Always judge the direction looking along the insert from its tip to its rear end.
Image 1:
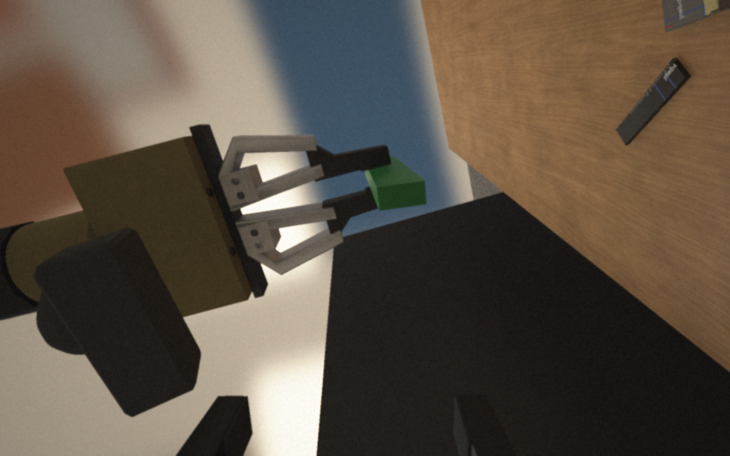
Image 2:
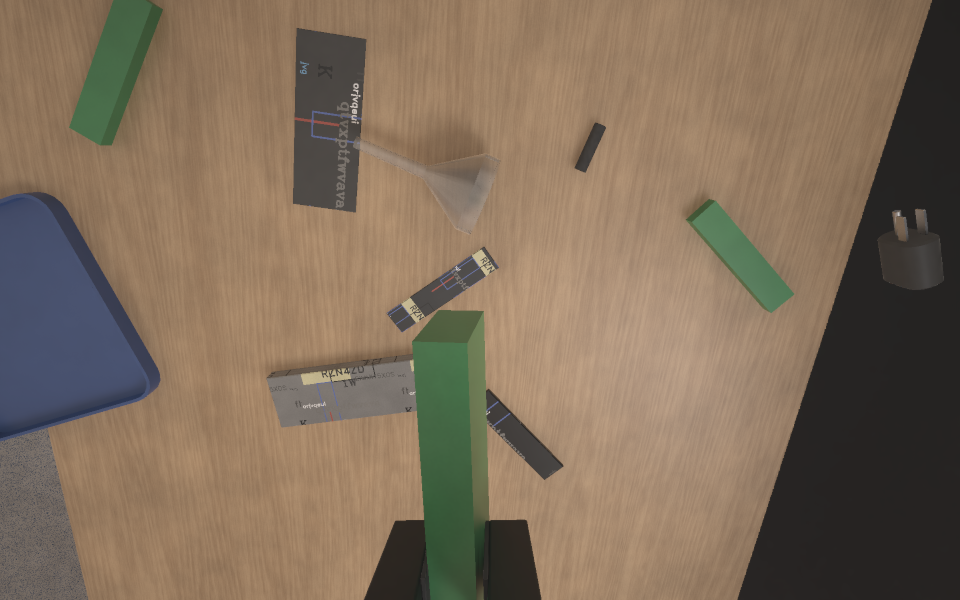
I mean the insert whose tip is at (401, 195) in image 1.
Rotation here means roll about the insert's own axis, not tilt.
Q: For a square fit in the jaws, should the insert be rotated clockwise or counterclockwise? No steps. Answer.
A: Counterclockwise
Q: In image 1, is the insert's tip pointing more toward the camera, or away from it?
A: Toward
